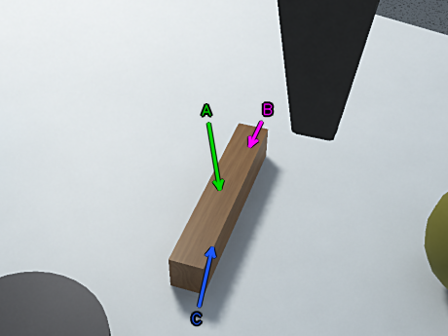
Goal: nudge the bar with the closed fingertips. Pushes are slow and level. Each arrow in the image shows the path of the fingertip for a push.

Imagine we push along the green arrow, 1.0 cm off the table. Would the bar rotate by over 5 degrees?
Yes.
